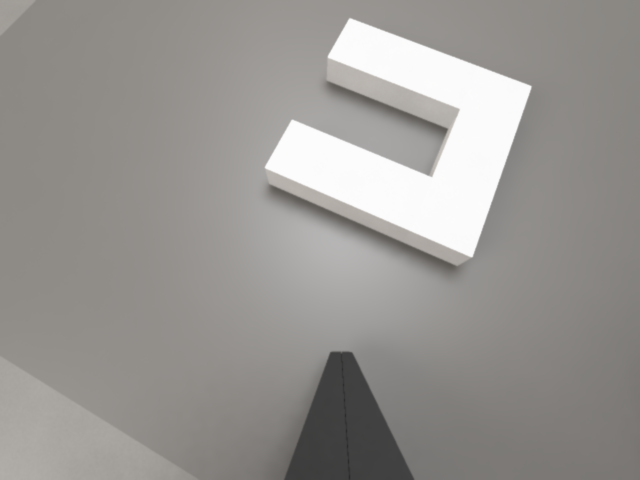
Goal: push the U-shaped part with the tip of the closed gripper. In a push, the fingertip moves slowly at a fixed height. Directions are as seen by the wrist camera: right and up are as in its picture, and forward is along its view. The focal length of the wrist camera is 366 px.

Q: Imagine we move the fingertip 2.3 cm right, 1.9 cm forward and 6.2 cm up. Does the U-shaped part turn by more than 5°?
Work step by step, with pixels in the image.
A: The push goes from (340, 356) to (393, 188).
In the image, it goes mostly up.
The center of mass is at (411, 139).
The push's line passes through the center of mass.
Pushing up, through the center of mass, slides it with almost no turn.
Answer: No.
